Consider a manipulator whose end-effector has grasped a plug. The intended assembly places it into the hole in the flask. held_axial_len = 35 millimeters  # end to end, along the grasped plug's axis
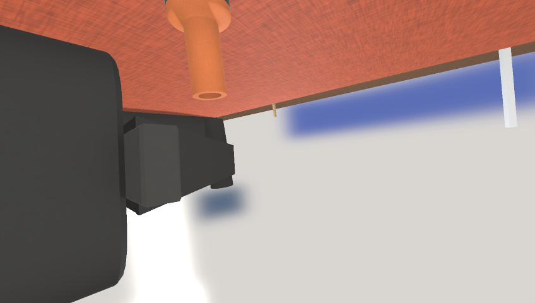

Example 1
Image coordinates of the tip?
(213, 120)

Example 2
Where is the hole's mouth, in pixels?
(210, 95)

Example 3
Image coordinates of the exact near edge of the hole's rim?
(209, 92)

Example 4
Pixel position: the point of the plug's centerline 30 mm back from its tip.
(220, 176)

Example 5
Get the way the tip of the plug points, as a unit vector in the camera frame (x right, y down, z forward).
[-0.12, -0.99, -0.03]

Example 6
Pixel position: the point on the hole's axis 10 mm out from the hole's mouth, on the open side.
(212, 114)

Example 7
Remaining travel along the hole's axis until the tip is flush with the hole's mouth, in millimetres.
13 mm

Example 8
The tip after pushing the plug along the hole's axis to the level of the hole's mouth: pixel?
(210, 95)

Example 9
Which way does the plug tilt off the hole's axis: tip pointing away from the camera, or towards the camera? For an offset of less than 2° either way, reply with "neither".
neither

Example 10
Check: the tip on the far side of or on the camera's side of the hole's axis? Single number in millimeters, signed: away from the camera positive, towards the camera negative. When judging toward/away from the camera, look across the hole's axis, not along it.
-1
